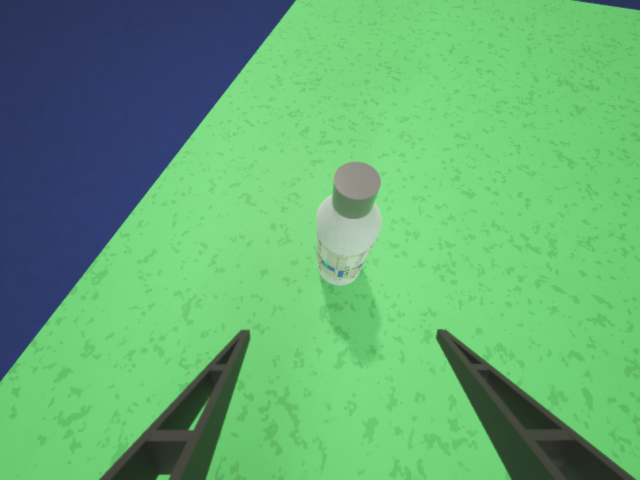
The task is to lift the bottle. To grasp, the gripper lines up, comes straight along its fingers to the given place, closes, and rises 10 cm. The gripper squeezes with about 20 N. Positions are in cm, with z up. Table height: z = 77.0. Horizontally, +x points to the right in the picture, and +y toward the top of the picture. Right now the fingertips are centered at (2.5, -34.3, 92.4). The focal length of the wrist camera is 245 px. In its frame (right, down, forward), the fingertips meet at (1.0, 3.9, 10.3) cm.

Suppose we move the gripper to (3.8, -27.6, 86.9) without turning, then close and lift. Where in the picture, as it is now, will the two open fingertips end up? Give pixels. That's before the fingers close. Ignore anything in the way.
(297, 242) and (403, 242)

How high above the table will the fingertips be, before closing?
9.9 cm

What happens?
It slips out as the fingers close.
